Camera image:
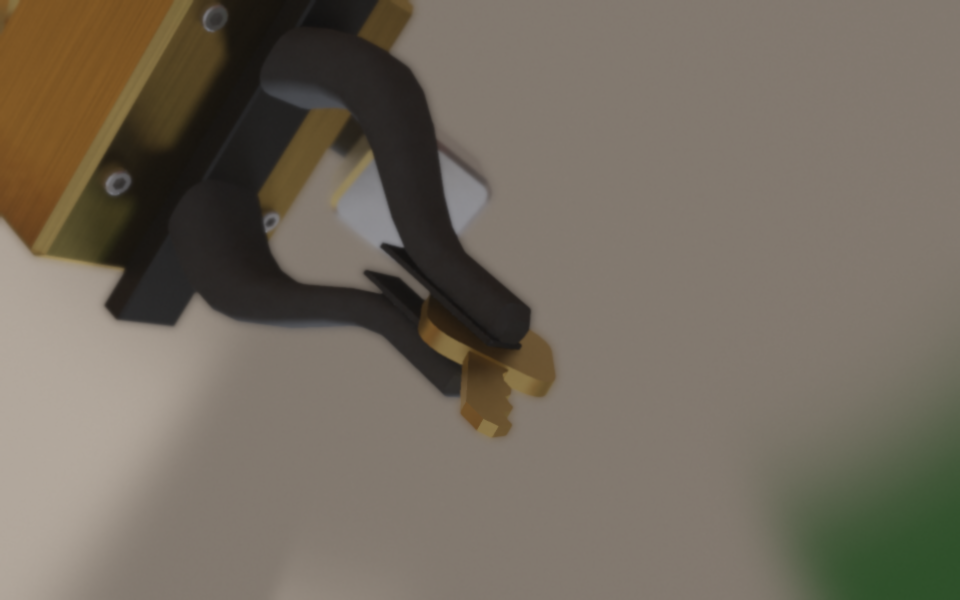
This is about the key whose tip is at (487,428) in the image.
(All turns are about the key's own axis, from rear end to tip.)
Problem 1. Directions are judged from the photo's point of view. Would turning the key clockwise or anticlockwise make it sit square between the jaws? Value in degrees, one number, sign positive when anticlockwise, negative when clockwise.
-6.3

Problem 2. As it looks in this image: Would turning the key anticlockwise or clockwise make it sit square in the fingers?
clockwise
